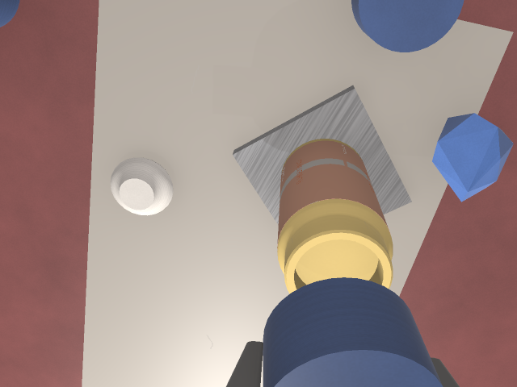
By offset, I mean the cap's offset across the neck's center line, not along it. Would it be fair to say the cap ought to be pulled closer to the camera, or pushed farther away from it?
pushed
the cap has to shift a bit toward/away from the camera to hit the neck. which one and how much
away, 8.3 mm
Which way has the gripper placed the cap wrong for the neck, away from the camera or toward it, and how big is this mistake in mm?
Toward the camera, 8.3 mm.
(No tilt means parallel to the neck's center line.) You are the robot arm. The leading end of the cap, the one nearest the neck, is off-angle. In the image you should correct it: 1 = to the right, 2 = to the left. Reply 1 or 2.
1
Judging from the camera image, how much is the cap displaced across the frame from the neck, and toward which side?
2.9 mm toward the left
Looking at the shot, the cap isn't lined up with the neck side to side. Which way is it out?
Left
